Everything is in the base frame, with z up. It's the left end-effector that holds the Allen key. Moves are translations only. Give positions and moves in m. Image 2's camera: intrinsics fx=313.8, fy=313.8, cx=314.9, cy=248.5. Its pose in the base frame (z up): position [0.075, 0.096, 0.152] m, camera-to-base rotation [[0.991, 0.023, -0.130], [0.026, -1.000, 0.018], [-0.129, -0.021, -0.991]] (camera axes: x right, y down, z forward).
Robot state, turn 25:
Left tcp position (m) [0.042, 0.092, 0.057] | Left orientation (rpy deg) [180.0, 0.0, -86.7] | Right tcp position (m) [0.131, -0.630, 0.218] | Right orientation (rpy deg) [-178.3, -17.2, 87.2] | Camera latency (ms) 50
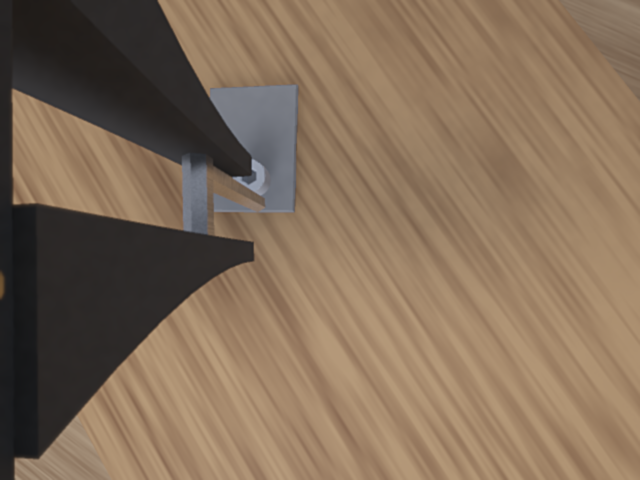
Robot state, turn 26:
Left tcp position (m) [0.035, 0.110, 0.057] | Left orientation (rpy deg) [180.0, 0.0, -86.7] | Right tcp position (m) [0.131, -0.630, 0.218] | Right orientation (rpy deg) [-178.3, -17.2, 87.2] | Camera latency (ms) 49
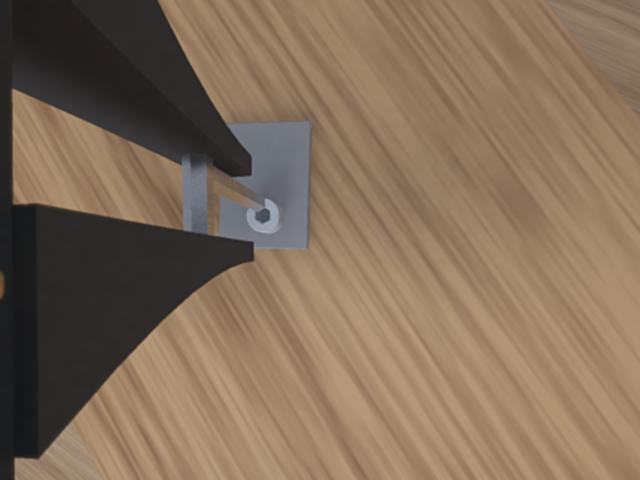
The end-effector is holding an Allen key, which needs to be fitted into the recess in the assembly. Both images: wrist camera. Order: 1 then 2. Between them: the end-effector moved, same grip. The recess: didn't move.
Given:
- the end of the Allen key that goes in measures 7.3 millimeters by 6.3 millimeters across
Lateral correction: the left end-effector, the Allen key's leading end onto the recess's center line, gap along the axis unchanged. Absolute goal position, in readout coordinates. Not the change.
[0.032, 0.107, 0.057]
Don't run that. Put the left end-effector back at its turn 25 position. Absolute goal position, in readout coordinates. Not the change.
[0.042, 0.092, 0.057]
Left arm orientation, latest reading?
[180.0, 0.0, -86.7]
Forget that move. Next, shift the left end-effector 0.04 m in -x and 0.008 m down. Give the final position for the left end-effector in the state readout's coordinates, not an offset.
[-0.005, 0.110, 0.049]
